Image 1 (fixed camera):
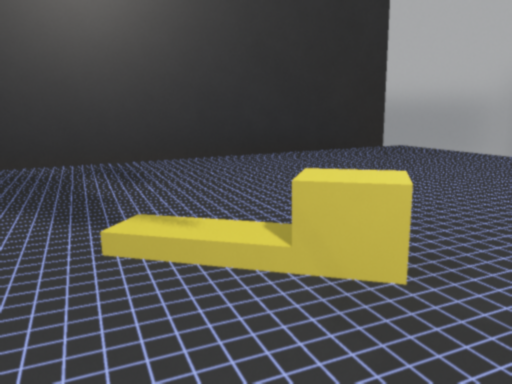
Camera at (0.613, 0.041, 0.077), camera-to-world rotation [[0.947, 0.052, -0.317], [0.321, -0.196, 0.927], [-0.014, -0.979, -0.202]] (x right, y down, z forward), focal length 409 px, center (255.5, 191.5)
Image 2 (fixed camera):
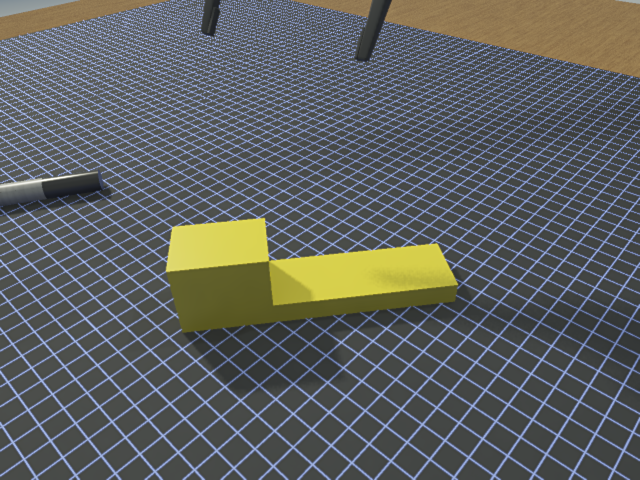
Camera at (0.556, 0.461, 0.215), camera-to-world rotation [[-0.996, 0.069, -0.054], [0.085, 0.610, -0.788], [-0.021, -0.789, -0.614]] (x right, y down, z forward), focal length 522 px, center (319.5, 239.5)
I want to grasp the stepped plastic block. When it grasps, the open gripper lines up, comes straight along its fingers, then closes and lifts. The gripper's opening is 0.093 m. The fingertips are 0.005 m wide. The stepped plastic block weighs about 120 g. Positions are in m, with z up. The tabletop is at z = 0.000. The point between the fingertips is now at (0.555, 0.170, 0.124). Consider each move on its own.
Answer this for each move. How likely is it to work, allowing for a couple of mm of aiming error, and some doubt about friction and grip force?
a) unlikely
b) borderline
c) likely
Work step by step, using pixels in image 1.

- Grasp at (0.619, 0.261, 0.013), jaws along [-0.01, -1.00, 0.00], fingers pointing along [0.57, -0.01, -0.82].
Open fingertips: (402, 260) and (402, 209)
Their height above the table: 0.013 m
Way in: clear.
The fingers overlap it by 0.040 m from their tips.
Width at the pads: 0.040 m
Once gripped, the pads press on it about 5° from head-on.
Weight: about 120 g
Center of mass: (292, 228)
The pads can hold that.
Answer: c

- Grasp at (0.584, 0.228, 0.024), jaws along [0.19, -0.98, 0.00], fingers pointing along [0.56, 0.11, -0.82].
Open fingertips: (329, 257) and (323, 200)
Their height above the table: 0.024 m
Way in: clear.
The fingers overlap it by 0.025 m from their tips.
Width at the pads: 0.040 m
Once gripped, the pads press on it about 5° from head-on.
Weight: about 120 g
Center of mass: (292, 228)
The pads can hold that.
Answer: c

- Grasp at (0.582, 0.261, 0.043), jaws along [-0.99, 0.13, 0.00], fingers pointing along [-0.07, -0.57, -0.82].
Open fingertips: (255, 166) and (426, 175)
Their height above the table: 0.043 m
Way in: clear.
The fingers overlap it by 0.002 m from their tips.
They meet a corner or a slope.
That's too steep for friction to hold.
Answer: a

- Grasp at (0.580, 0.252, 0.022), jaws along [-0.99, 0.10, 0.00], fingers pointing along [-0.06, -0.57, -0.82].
Open fingertips: (246, 205) and (419, 221)
Their height above the table: 0.022 m
Way in: clear.
The fingers overlap it by 0.023 m from their tips.
Width at the pads: 0.052 m
Once gripped, the pads press on it about 5° from head-on.
Weight: about 120 g
Center of mass: (292, 228)
The pads can hold that.
Answer: c

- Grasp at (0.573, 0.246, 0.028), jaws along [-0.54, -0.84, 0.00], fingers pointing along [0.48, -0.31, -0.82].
Open fingertips: (239, 219) and (366, 191)
Their height above the table: 0.028 m
Way in: clear.
The fingers overlap it by 0.019 m from their tips.
They meet a corner or a slope.
That's too steep for friction to hold.
Answer: a

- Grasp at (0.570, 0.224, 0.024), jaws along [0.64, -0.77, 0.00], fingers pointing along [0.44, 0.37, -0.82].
Open fingertips: (258, 201) and (351, 252)
Their height above the table: 0.024 m
Way in: clear.
The fingers overlap it by 0.008 m from their tips.
They meet a corner or a slope.
That's too steep for friction to hold.
Answer: a

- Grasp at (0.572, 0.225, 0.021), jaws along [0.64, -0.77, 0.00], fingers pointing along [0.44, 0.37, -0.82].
Open fingertips: (263, 206) and (358, 261)
Their height above the table: 0.021 m
Way in: clear.
The fingers overlap it by 0.012 m from their tips.
They meet a corner or a slope.
That's too steep for friction to hold.
Answer: a

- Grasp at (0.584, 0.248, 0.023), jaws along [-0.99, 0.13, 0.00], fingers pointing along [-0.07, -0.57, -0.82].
Open fingertips: (251, 204) and (428, 222)
Their height above the table: 0.023 m
Way in: clear.
The fingers overlap it by 0.026 m from their tips.
Width at the pads: 0.053 m
Once gripped, the pads press on it about 5° from head-on.
Weight: about 120 g
Center of mass: (292, 228)
The pads can hold that.
Answer: c
